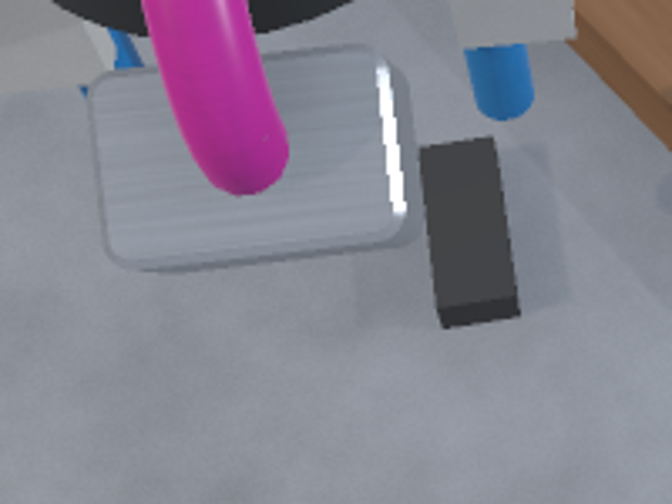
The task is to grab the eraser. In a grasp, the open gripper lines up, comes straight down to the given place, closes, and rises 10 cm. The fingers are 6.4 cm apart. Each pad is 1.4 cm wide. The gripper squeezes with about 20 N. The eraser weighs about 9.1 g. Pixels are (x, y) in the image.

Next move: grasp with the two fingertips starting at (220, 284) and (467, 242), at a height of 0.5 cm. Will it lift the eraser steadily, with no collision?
No.
